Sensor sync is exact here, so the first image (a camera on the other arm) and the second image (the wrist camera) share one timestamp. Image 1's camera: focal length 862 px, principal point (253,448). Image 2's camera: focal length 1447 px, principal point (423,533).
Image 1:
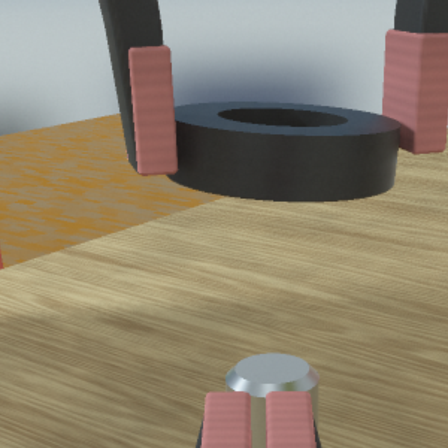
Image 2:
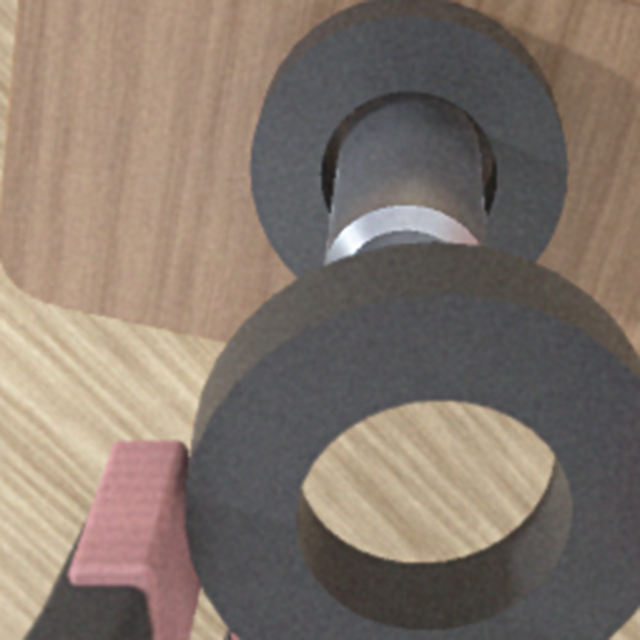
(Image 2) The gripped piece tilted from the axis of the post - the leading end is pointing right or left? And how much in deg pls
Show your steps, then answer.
Leading end at (426,457)
10 mm back along its center line: (434,519)
If it were straight, that would be at (426,520)
The difference has a component of 8.0 px right
At about 11.82 px/mm, that's 8.0 / 11.82 = 0.7 mm
Its back end leans asin(0.7 / 10) = 4° that way, so its leading end points left
=> Left, 4 degrees
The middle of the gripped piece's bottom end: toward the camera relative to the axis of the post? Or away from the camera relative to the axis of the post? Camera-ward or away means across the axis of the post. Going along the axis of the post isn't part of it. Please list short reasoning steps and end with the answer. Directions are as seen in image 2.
Image 2: leading end at (426,457), post at (406,293)
Image 1: leading end at (279,176), post at (272,368)
Let g be the gap along the axis, d the offset away from image 2's camera, and s the offset to the right in image 2
s ≈ 2.3 mm
In image 2 it looks 14.5 mm out along the axis: 0.43 g + 0.9 d - 0.01 s = 14.5
In image 1 it looks 34.9 mm out along the axis: 0.91 g - 0.39 d + 0.11 s = 34.9
Solving: g = 37.3 mm, d = -1.7 mm
=> Toward
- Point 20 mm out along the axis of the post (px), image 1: (270,272)
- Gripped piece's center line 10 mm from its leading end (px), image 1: (282,119)
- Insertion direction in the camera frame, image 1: [0.02, 0.87, 0.49]
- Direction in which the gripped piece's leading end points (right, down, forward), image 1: [-0.04, 0.88, 0.47]
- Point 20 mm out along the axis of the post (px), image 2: (403,379)
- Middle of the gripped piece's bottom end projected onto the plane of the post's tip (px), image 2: (426,281)
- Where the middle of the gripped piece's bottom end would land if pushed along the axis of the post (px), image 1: (280,363)
